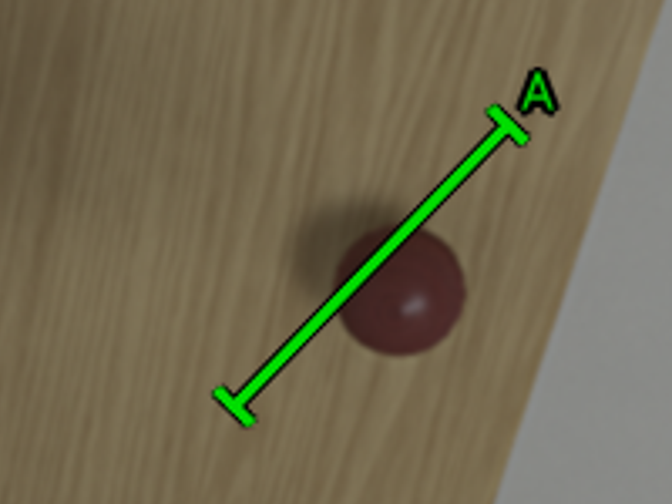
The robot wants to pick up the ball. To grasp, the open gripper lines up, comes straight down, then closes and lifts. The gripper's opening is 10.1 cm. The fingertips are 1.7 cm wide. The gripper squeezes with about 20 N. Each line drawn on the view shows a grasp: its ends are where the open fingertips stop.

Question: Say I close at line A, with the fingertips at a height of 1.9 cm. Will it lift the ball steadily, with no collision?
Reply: Yes
